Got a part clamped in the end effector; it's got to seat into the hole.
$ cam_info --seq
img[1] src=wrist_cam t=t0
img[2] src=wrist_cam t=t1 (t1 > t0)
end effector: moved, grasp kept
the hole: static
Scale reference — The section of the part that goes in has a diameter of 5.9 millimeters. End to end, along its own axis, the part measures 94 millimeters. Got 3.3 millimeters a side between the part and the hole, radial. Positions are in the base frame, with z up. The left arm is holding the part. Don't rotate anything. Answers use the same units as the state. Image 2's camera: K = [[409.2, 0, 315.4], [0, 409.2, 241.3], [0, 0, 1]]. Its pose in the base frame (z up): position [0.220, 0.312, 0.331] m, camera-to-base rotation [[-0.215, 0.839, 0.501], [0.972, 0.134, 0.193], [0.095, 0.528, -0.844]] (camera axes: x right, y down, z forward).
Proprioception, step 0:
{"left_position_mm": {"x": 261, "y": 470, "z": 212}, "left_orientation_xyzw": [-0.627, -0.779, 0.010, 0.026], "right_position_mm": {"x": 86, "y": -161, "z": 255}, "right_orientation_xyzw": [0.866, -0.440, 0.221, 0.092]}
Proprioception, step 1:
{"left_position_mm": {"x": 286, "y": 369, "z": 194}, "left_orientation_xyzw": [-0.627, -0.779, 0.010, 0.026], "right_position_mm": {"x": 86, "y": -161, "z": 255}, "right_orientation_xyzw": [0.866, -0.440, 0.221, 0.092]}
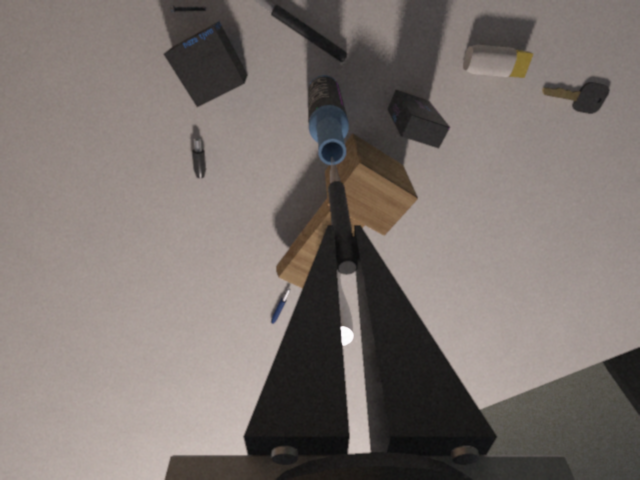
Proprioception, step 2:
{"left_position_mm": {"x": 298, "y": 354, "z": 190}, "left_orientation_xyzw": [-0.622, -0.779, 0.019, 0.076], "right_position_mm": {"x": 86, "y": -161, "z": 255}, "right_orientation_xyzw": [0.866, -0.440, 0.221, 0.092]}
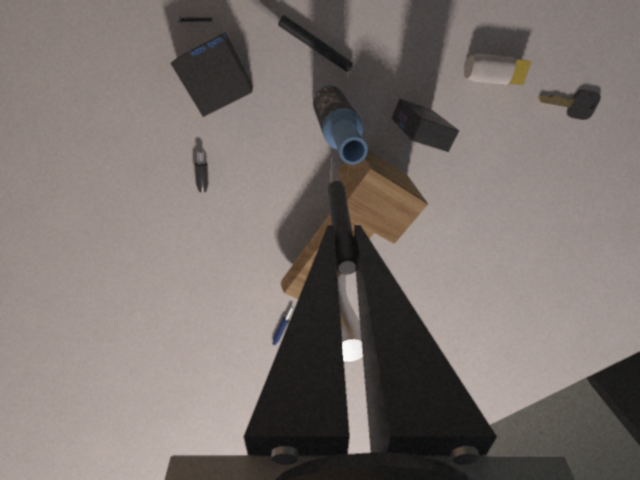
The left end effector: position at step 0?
{"x": 261, "y": 470, "z": 212}
